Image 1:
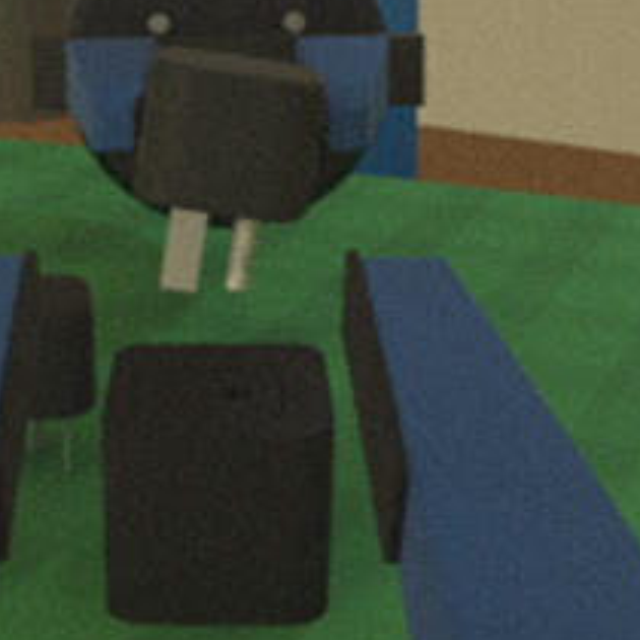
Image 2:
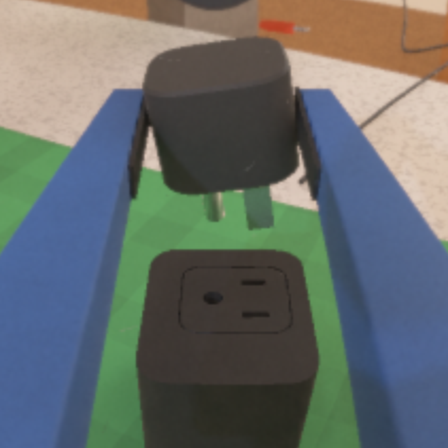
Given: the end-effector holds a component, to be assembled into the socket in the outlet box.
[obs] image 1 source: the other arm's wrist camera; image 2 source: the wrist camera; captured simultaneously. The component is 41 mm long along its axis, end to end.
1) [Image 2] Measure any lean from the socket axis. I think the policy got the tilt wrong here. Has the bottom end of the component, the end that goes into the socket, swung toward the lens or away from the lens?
away
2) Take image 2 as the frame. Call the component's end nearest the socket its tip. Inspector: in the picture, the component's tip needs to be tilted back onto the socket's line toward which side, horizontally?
Left
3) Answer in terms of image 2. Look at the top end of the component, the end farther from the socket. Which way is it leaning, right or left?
Left
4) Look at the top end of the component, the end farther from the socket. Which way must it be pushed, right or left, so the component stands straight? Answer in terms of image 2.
Right
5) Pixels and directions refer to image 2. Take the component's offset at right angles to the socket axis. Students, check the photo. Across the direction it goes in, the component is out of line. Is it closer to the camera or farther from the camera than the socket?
Farther
